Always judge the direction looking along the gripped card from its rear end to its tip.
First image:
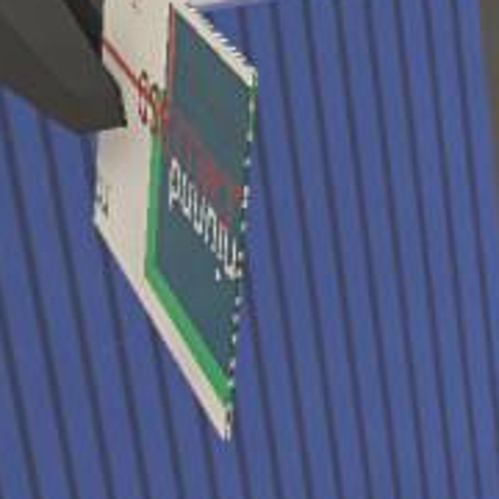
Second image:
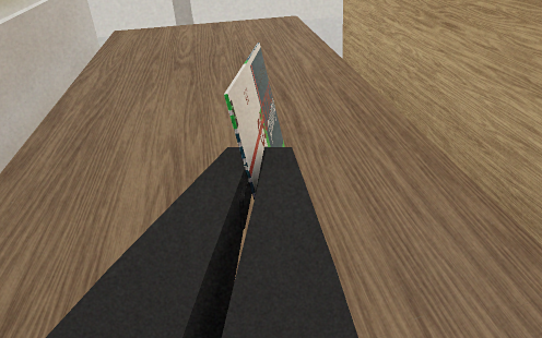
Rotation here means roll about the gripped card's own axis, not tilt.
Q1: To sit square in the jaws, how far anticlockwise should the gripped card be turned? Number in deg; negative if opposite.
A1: -12

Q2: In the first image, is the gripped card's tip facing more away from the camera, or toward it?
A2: Toward

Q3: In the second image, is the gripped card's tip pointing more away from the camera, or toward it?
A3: Away

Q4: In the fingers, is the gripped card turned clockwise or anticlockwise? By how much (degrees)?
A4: 12 degrees anticlockwise
